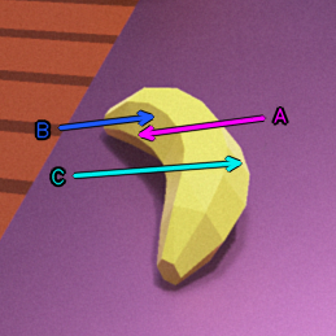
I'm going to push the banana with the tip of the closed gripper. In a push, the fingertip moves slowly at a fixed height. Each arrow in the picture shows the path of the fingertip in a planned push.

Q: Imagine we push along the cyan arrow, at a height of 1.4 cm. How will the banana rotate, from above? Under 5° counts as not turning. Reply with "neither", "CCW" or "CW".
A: CCW
